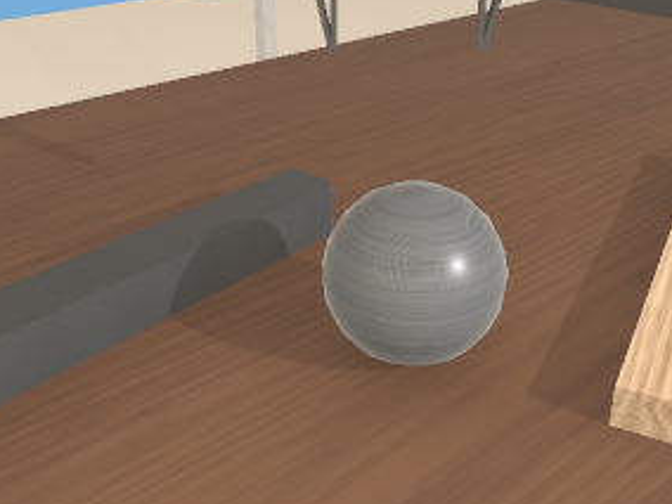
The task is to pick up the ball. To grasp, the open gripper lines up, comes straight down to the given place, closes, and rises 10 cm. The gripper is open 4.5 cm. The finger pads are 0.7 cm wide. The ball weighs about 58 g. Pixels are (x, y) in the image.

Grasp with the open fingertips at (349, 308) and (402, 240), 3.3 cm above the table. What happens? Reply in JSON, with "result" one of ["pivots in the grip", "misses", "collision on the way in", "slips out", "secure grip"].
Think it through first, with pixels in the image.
Way in: a finger hits the ball at (414, 181).
Answer: {"result": "collision on the way in"}
